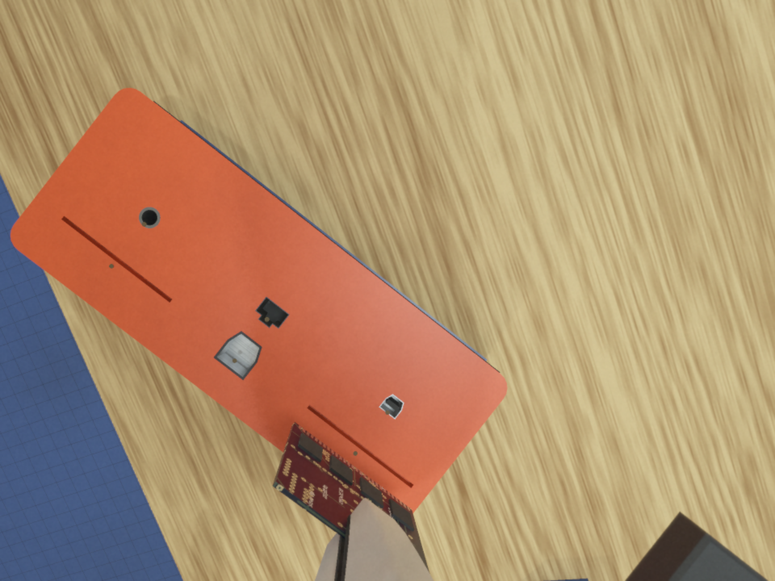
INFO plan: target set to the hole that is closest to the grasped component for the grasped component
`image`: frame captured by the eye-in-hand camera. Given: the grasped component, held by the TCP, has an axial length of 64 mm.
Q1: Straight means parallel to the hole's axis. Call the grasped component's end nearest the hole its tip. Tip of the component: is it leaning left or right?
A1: Left.
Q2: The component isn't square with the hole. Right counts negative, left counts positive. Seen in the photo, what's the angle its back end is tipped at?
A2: -3°
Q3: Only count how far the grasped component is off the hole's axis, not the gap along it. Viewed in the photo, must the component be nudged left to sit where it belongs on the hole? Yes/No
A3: No
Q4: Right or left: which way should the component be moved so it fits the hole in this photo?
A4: right
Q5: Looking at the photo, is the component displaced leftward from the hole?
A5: Yes
